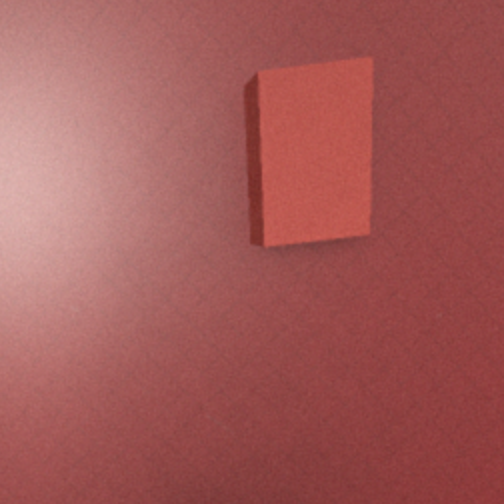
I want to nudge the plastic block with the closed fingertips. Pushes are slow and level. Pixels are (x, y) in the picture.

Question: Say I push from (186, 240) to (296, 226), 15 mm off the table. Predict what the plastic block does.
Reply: It slides, and turns counterclockwise by about 30° (seen from above).
